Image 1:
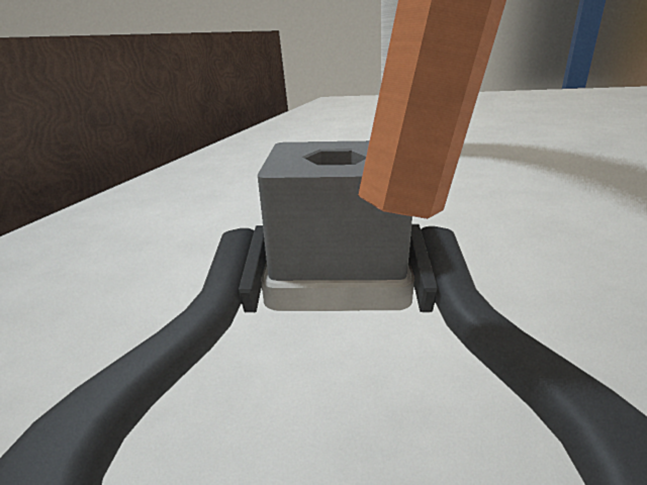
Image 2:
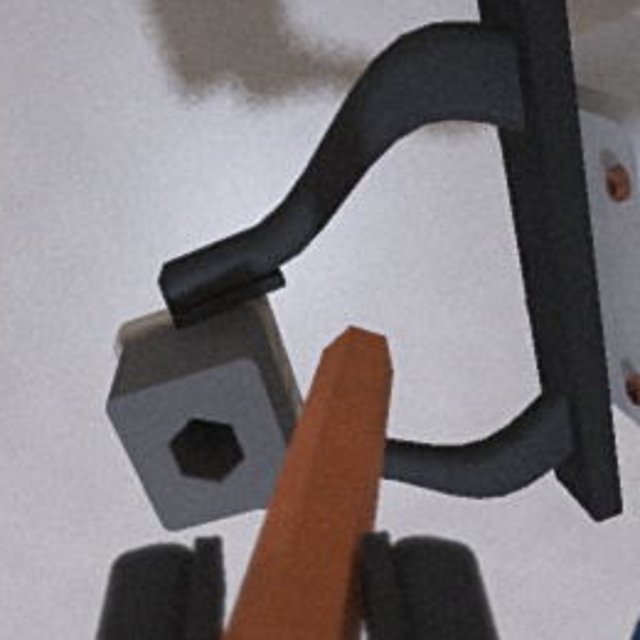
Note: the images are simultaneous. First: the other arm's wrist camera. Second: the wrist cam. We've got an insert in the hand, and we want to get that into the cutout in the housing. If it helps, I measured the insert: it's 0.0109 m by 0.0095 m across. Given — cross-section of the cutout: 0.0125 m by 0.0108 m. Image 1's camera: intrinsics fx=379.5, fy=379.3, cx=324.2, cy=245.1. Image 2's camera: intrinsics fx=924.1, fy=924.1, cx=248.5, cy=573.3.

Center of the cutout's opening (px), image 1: (336, 156)
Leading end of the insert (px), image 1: (400, 204)
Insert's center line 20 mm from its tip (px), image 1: (445, 24)
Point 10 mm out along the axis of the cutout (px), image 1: (335, 100)
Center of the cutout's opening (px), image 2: (206, 451)
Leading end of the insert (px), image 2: (358, 360)
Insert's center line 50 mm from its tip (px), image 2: (323, 511)
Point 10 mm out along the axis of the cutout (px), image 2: (202, 485)
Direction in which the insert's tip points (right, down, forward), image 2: [0.17, -0.50, 0.85]
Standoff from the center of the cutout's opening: 1.1 mm
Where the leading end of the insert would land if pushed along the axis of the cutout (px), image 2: (357, 357)
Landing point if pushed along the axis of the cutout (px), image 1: (400, 212)
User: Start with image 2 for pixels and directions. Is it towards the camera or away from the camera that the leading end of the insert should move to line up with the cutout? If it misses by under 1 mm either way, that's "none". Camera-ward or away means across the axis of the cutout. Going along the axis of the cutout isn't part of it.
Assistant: Away
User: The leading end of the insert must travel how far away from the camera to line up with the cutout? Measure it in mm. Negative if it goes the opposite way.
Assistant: 15.7
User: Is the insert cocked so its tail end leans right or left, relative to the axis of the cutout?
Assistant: Left
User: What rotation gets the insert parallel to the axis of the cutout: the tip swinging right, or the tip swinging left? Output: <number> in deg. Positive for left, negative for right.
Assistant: 8
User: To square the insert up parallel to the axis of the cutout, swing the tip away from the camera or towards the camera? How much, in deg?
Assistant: Towards, 8 deg
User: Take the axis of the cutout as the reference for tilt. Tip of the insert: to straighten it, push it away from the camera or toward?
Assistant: Toward
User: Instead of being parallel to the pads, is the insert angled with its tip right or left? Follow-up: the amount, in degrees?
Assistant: Right, 8 deg
